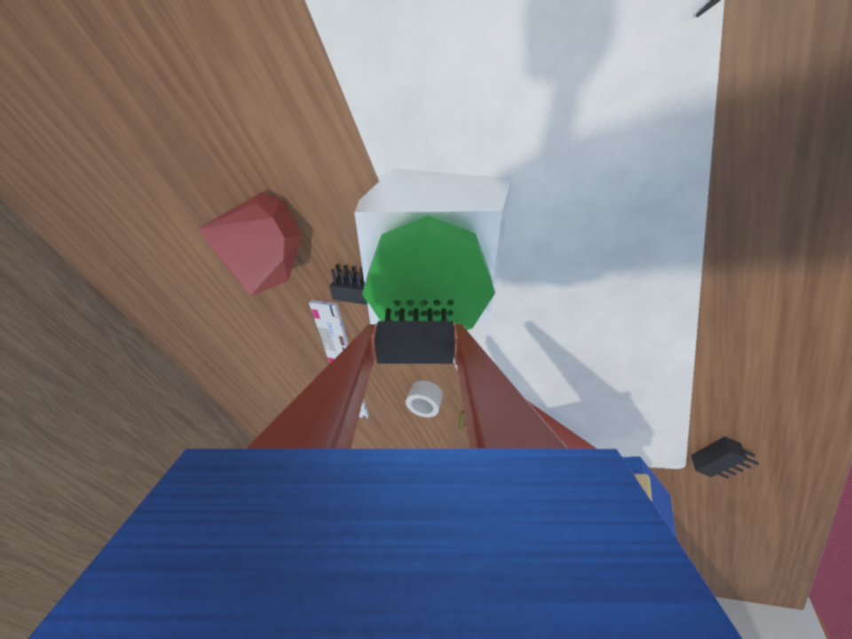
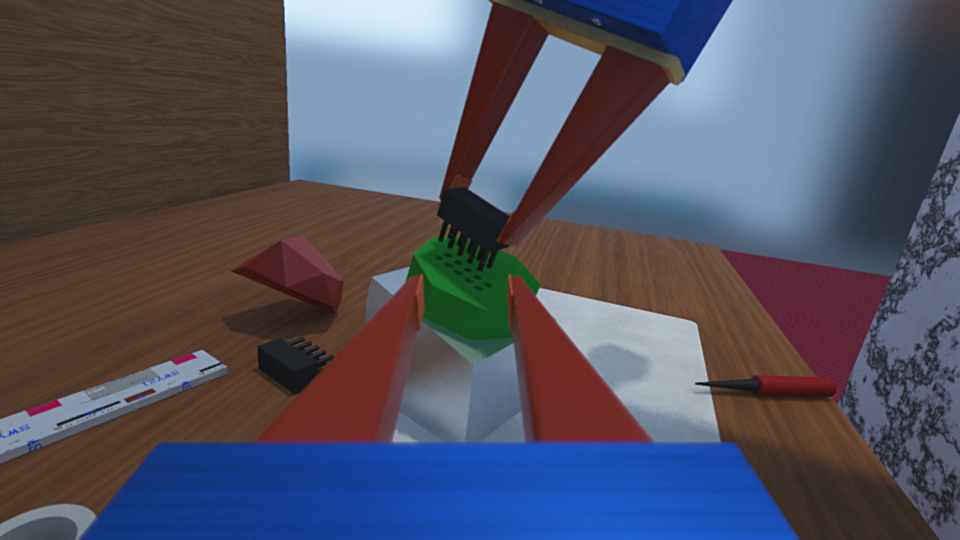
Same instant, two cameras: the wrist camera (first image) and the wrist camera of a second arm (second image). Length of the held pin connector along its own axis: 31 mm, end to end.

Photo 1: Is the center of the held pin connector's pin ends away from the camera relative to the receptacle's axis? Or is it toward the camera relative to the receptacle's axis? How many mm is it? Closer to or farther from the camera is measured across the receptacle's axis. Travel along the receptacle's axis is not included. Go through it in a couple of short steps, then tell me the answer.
Photo 1: leading end at [416, 315], receptacle at [423, 308]
Photo 2: leading end at [464, 253], receptacle at [463, 270]
Let g be the gap along the axis, d the offset away from photo 1's camera, and s the offset to the right in photo 1
s ≈ -4.4 mm
In photo 1 it looks 4.1 mm out along the axis: 0.62 g + 0.79 d + 0.01 s = 4.1
In photo 2 it looks 9.4 mm out along the axis: 0.87 g - 0.4 d - 0.28 s = 9.4
Solving: g = 8.7 mm, d = -1.6 mm
=> Toward, 1.6 mm
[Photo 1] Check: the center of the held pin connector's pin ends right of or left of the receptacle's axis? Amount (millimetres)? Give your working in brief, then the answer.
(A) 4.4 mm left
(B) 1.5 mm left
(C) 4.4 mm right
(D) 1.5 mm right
Leading end at [416, 315], receptacle at [423, 308]
Gap along the axis ≈ 8.7 mm
Pushed straight in, it lands at [416, 306]
Its miss has a component of 7.3 px left
Scale that way ≈ 1.65 px/mm
Offset = 7.3 / 1.65 = 4.4 mm
=> A
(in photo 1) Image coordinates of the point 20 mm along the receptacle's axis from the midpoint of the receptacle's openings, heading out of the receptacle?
[423, 330]
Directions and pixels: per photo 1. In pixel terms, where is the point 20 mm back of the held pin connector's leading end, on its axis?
[415, 338]
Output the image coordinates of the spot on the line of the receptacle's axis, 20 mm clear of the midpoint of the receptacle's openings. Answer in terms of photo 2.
[473, 240]
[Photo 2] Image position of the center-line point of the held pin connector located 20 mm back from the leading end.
[474, 222]
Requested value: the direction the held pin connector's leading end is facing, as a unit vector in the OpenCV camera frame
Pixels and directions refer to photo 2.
[-0.31, 0.82, 0.48]
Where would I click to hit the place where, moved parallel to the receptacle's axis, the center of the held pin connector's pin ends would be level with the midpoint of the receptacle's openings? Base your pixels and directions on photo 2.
[459, 266]
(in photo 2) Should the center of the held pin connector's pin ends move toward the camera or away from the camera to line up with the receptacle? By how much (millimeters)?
Toward, 3.8 mm
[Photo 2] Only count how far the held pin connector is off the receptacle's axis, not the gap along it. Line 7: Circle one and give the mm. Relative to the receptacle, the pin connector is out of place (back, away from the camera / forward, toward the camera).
Back, away from the camera, 3.8 mm
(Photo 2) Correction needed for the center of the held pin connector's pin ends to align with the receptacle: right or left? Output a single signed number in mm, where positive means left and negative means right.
-2.7
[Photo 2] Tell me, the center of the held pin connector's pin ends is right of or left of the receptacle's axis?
Left
